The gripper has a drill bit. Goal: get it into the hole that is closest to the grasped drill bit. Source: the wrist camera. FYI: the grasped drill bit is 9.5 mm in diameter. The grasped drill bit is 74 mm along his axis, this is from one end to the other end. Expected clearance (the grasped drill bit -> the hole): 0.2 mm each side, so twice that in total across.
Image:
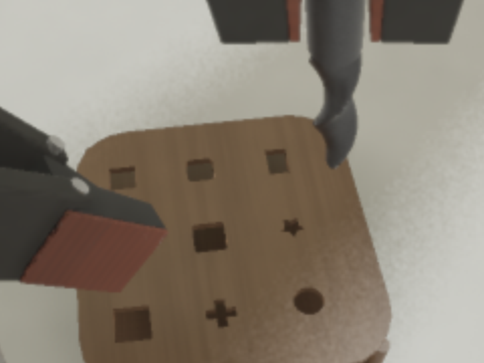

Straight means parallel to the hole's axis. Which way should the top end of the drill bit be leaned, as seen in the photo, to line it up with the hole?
Right
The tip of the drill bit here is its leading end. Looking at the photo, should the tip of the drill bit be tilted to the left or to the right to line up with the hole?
To the left.
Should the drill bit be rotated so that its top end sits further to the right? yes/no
yes
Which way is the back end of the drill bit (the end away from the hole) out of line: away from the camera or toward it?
Toward it
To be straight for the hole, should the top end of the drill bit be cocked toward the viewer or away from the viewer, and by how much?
Away from the viewer, 14°
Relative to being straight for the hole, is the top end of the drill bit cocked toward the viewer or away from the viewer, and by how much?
Toward the viewer, 14°
